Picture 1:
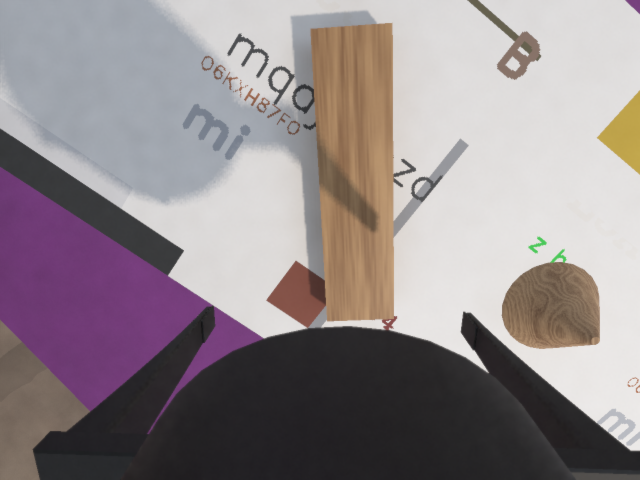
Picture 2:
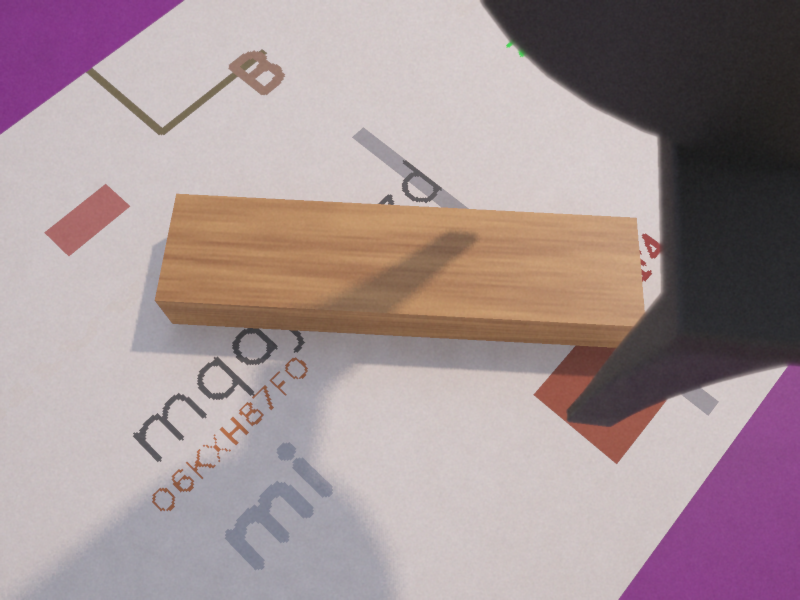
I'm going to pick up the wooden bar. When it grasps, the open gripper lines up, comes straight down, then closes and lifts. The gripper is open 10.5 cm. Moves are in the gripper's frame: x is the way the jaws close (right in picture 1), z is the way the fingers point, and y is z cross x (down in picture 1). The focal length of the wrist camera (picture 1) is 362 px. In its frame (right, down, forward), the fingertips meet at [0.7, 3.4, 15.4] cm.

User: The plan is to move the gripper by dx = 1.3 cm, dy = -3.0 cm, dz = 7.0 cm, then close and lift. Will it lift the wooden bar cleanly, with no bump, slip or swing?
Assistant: Yes

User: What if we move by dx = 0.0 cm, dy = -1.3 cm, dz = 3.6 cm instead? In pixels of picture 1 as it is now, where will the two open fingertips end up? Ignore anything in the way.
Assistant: [234, 260] and [440, 264]

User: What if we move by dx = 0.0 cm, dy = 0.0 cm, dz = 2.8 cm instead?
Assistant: [232, 290] and [442, 294]

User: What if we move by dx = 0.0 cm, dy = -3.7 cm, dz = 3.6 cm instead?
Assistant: [232, 214] and [444, 218]

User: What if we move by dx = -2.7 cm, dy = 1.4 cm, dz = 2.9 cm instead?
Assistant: [181, 313] and [384, 318]

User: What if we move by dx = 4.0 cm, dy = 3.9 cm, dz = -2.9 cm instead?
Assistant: [301, 448] and [585, 457]

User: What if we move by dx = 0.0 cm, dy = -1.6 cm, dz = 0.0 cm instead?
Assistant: [212, 280] and [466, 285]

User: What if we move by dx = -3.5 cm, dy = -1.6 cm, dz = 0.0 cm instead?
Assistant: [130, 280] and [380, 285]

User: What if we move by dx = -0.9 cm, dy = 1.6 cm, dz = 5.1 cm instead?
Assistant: [228, 300] and [411, 304]
